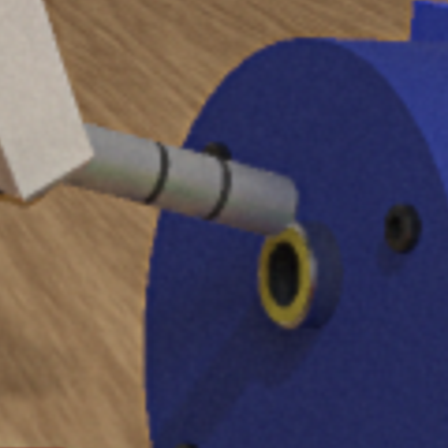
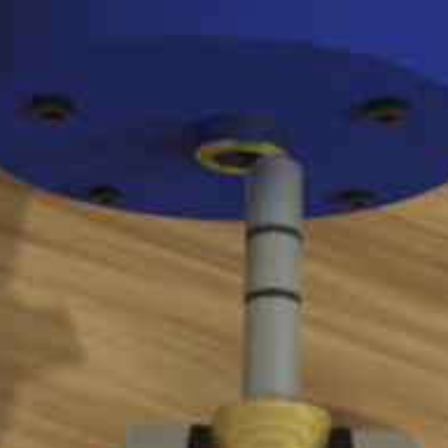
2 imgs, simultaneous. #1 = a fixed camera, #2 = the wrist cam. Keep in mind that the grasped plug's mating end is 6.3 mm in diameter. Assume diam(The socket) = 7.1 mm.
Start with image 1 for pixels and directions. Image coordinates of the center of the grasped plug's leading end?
(285, 208)
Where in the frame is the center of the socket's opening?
(284, 274)
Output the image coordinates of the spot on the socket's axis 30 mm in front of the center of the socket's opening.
(26, 273)
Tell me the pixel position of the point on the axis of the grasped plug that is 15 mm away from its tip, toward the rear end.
(163, 176)
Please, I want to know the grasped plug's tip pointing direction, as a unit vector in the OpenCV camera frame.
[0.81, 0.20, 0.55]
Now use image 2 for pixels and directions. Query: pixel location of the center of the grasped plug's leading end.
(274, 164)
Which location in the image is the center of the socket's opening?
(240, 159)
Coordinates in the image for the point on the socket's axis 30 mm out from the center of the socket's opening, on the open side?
(234, 400)
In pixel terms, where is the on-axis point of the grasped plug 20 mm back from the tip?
(271, 329)
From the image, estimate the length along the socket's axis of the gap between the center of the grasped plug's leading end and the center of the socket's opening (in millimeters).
3.2
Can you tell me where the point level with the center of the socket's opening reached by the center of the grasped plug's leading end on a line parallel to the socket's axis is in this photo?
(275, 137)
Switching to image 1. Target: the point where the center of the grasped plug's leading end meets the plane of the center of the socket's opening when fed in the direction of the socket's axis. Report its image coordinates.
(312, 208)
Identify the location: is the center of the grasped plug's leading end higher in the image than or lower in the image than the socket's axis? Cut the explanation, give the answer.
higher
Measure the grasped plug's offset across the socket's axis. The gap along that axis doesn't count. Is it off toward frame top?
Yes
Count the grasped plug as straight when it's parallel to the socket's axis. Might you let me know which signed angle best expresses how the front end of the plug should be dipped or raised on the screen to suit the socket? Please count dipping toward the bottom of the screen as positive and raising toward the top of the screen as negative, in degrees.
-12°
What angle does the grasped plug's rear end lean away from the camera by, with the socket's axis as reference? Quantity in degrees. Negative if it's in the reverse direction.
-3
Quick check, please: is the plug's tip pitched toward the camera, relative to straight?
No
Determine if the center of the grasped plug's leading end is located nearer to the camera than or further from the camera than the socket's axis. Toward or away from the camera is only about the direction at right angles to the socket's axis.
nearer
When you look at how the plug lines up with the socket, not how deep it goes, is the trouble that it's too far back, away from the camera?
No
